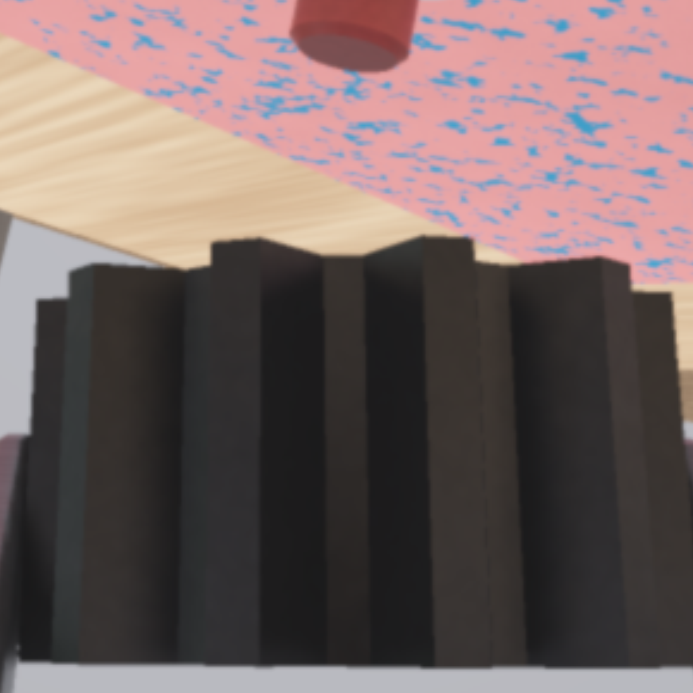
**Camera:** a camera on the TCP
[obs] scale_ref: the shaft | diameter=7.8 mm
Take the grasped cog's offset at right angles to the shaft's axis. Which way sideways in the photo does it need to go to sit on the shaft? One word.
left

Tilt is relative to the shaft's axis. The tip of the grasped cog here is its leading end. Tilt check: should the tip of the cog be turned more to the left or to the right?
right

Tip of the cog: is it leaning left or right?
Left.

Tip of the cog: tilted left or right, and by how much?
Left by 11°

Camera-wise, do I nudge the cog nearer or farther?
nearer

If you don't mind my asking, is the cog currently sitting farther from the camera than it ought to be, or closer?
farther
